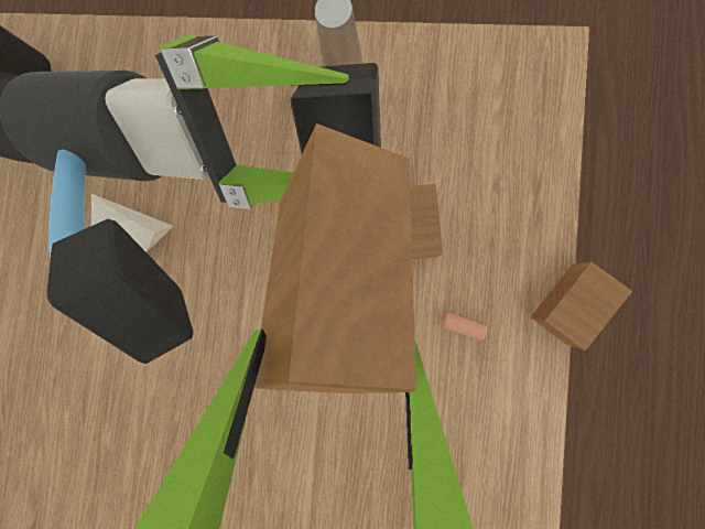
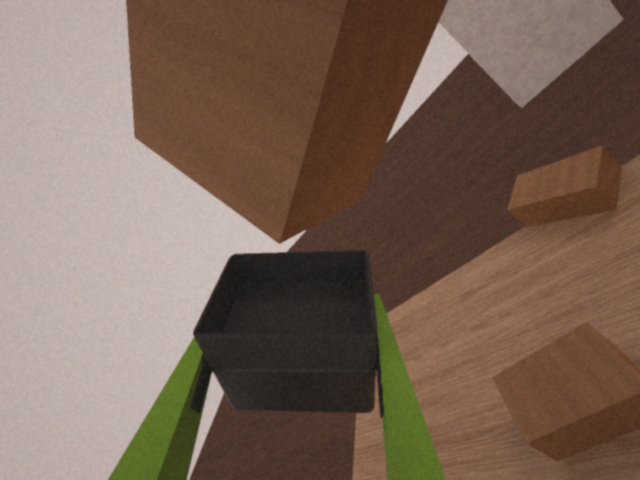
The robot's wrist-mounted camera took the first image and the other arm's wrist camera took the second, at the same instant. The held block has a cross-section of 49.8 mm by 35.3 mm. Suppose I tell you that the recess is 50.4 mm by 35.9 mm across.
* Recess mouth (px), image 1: (337, 149)
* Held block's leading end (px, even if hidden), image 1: (337, 180)
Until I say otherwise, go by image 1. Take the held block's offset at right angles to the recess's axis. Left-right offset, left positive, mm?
-3.3 mm
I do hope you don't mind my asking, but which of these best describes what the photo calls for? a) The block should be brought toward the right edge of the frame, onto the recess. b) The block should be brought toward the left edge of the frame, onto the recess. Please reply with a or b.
b
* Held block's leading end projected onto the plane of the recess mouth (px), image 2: (277, 276)
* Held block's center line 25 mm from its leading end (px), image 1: (333, 234)
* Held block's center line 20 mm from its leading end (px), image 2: (268, 95)
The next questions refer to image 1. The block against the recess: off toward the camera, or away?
toward the camera
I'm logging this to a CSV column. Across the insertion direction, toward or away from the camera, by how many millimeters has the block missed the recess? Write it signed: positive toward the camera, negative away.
6.8
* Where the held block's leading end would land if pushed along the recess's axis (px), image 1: (347, 139)
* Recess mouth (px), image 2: (290, 287)
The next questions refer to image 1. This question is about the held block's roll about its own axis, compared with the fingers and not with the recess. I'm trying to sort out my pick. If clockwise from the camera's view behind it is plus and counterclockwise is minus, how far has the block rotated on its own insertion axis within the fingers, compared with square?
32°
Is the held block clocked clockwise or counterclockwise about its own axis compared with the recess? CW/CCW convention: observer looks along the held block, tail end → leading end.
Clockwise
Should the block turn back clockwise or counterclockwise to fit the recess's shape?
counterclockwise
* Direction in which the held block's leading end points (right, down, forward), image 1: [0.04, -0.92, 0.39]
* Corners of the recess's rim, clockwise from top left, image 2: (232, 254), (365, 251), (373, 333), (195, 333)
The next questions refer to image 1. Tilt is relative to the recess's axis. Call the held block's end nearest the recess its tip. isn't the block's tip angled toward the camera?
yes
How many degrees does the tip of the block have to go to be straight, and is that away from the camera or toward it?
20°, away from the camera
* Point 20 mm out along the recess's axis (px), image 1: (332, 170)
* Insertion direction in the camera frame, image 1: [0.10, -0.71, 0.70]
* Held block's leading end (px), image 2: (254, 173)
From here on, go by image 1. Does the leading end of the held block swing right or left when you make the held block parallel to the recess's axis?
Right
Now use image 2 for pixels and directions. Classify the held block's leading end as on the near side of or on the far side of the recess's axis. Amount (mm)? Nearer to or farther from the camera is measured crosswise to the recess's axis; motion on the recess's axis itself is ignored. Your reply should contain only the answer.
6.8 mm to the far side
